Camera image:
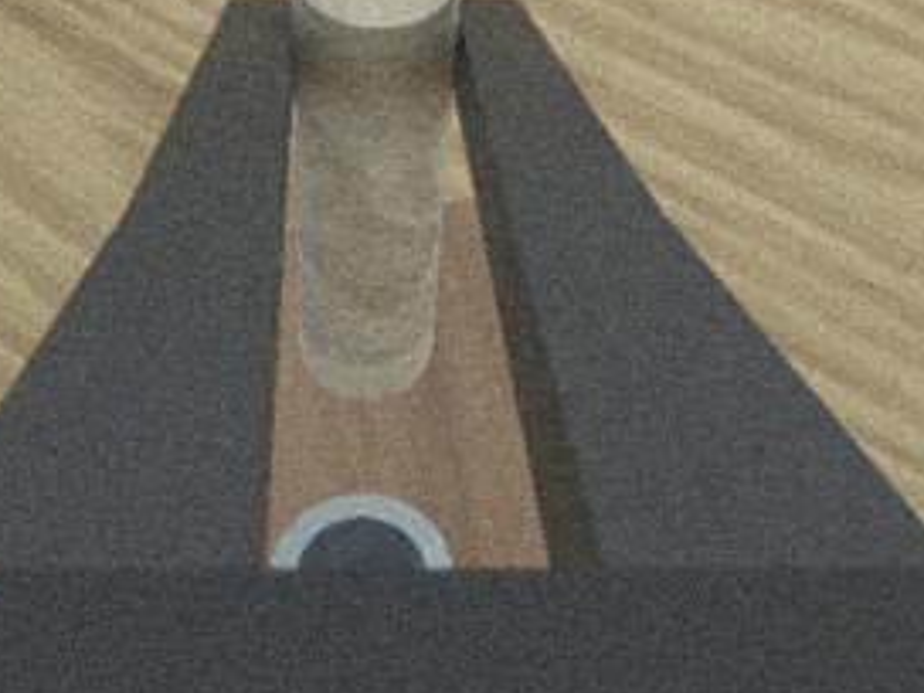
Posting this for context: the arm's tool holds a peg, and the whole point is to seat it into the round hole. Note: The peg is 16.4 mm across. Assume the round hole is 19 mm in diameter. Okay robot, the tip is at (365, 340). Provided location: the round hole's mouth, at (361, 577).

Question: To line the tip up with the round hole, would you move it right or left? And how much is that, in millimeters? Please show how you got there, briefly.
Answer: Tip at (365, 340), round hole at (361, 577)
Gap along the axis ≈ 53.5 mm
Pushed straight in, it lands at (378, 559)
Its miss has a component of 18.5 px right
Scale that way ≈ 6.96 px/mm
Offset = 18.5 / 6.96 = 2.7 mm
Final answer: left, 2.7 mm
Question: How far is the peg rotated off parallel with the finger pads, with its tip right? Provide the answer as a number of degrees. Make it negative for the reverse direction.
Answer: 0
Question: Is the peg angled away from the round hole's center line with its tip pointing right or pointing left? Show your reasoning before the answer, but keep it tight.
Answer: Tip at (365, 340)
50 mm back along its center line: (373, 86)
If it were straight, that would be at (349, 59)
The difference has a component of 21.3 px right
At about 9.59 px/mm, that's 21.3 / 9.59 = 2.2 mm
Its tail end leans asin(2.2 / 50) = 3° that way, so its tip points left
Final answer: left
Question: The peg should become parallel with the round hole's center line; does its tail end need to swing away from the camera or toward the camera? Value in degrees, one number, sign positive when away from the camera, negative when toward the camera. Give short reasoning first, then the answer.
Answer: Tip at (365, 340)
50 mm back along its center line: (373, 86)
If it were straight, that would be at (349, 59)
The difference has a component of 27.2 px toward the camera
At about 6.95 px/mm, that's 27.2 / 6.95 = 3.9 mm
Its tail end leans asin(3.9 / 50) = 4° that way, so its tip points away from the camera
Final answer: 4
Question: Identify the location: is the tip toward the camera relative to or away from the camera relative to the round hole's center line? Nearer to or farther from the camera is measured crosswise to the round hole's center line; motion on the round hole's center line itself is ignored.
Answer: away
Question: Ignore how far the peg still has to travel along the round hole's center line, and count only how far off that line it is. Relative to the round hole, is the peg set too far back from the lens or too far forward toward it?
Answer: Too far back from the lens, 2.5 mm.
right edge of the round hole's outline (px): (427, 572)
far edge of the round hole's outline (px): (357, 517)
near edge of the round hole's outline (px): (364, 640)
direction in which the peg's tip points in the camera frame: [0.00, 0.68, 0.73]
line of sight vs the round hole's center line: 28°
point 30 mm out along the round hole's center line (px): (352, 462)
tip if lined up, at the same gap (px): (345, 358)
